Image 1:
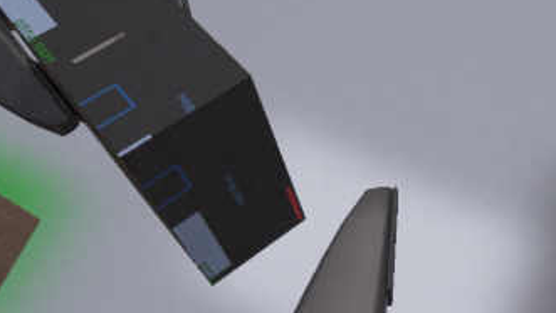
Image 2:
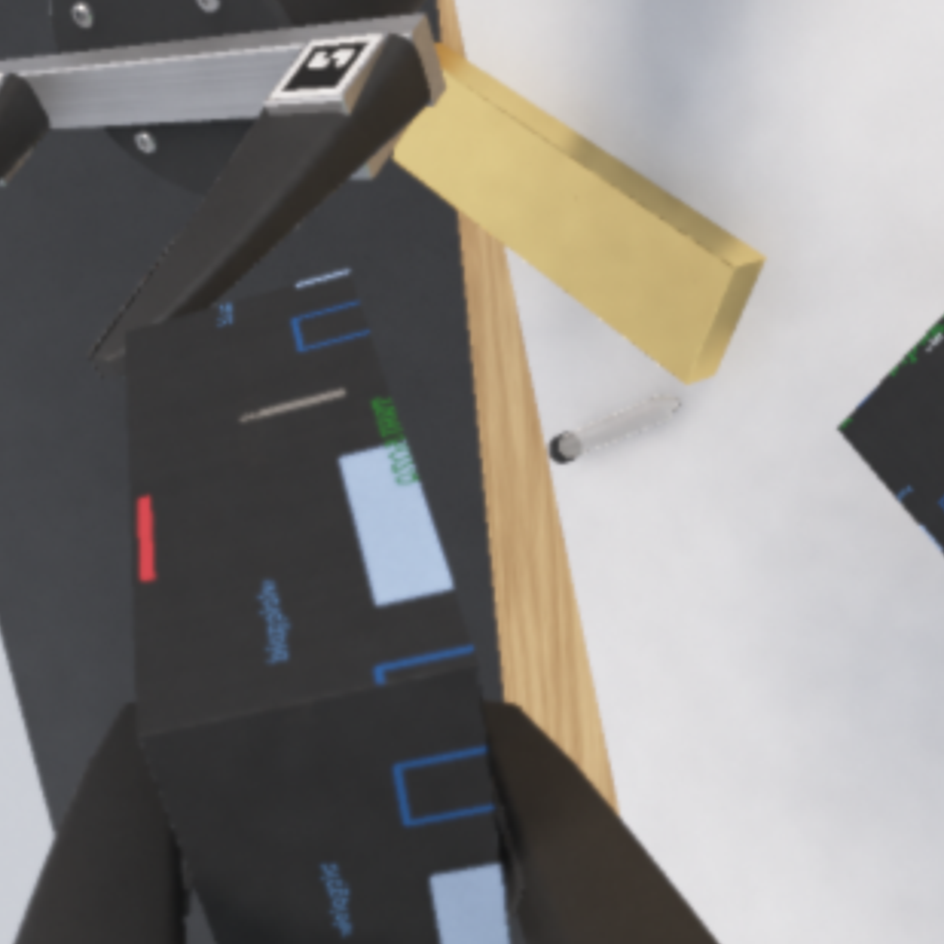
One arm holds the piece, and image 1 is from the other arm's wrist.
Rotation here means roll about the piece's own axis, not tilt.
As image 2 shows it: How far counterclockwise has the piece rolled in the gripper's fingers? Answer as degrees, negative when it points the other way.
16

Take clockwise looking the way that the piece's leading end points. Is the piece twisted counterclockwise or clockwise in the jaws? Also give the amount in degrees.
16° counterclockwise
